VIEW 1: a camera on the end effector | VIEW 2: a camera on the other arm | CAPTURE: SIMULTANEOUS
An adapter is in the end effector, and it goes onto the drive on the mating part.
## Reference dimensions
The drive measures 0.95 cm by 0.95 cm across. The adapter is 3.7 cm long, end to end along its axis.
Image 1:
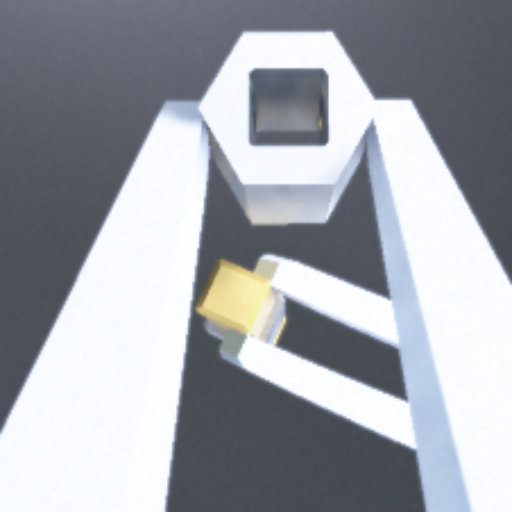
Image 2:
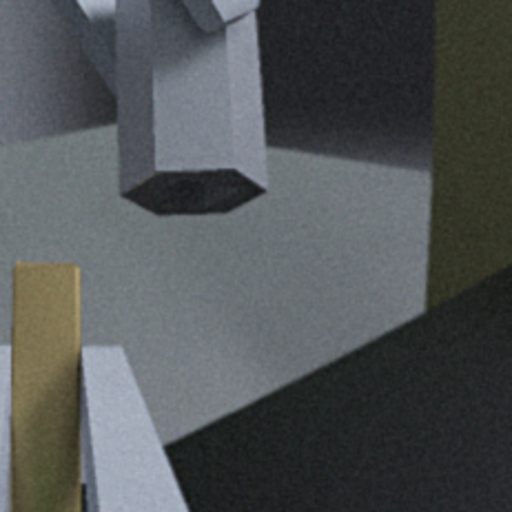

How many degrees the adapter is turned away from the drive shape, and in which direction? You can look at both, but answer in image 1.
24° counterclockwise

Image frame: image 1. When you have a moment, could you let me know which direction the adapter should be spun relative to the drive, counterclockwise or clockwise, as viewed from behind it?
Clockwise

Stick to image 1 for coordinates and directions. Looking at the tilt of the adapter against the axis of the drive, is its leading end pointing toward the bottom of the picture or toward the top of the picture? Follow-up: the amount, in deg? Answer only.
0°

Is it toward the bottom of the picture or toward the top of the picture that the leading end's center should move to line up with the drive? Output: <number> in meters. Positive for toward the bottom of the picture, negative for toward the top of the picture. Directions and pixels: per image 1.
+0.0199

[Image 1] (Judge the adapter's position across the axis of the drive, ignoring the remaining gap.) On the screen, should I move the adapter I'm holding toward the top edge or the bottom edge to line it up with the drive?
bottom

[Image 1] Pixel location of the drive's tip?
[233, 295]

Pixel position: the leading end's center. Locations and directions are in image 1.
[287, 162]

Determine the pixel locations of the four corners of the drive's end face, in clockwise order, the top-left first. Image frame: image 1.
[220, 263], [265, 283], [245, 327], [200, 307]

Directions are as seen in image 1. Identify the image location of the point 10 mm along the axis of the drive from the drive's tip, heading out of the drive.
[230, 290]

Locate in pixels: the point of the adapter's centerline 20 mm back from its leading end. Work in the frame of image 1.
[288, 135]

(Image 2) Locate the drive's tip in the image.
[46, 269]

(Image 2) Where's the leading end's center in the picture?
[193, 194]

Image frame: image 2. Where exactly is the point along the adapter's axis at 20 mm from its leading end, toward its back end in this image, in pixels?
[188, 72]

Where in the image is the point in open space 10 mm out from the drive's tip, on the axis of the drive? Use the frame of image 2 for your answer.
[46, 203]

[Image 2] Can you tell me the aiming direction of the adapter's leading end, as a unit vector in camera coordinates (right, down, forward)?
[0.00, 0.92, -0.38]

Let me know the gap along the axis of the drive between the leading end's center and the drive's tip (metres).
0.0115

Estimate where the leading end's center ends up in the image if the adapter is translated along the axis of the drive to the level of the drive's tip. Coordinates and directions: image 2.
[196, 269]

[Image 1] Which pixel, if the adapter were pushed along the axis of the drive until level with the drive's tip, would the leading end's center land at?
[287, 174]

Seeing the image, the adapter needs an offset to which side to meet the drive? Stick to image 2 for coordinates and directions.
The left
